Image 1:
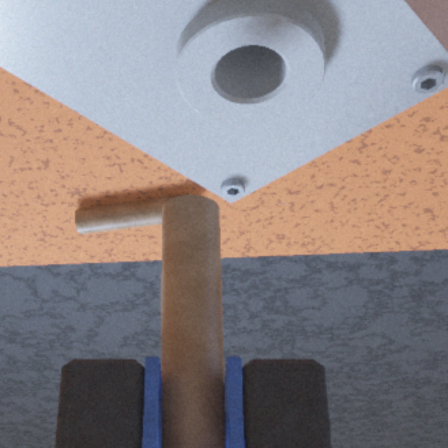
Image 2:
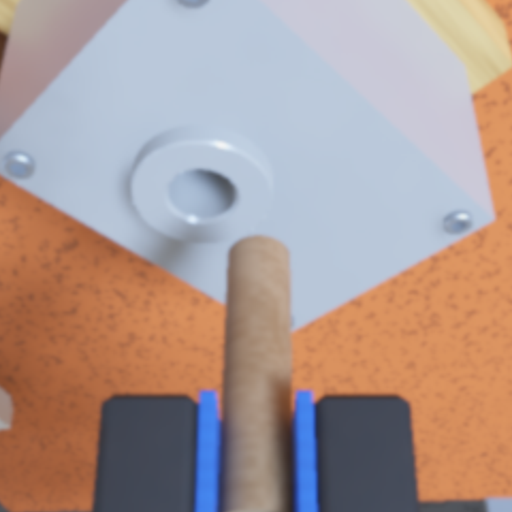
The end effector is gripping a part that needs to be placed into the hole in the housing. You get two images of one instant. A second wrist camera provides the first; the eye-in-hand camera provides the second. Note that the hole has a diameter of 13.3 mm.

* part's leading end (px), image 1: [190, 210]
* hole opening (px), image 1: [250, 76]
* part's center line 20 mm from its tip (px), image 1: [192, 310]
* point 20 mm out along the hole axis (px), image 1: [253, 168]
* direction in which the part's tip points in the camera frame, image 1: [-0.01, -0.96, 0.29]
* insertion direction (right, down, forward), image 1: [0.00, -0.94, 0.33]
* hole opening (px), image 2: [201, 197]
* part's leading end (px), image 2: [258, 257]
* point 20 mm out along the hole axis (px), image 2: [198, 279]
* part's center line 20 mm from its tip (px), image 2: [257, 352]
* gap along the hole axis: 22.6 mm
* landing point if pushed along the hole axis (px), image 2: [258, 161]
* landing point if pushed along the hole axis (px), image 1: [190, 110]
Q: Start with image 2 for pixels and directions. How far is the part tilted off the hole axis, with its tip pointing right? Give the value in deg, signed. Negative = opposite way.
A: 1
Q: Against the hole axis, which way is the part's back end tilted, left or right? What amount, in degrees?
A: 1 deg left
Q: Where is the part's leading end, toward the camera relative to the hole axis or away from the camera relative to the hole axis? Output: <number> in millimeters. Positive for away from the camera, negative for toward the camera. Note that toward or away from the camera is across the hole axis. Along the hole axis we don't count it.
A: -9.6
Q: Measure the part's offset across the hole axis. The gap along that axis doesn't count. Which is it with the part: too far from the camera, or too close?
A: Too close to the camera, 9.6 mm.
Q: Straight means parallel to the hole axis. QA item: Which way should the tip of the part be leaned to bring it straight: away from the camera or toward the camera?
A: The tip should be leaned 3° toward the camera.
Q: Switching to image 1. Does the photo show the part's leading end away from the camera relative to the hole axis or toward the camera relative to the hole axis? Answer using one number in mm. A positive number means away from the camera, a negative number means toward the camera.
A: 8.6
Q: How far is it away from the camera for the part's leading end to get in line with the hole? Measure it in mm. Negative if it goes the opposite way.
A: -8.6
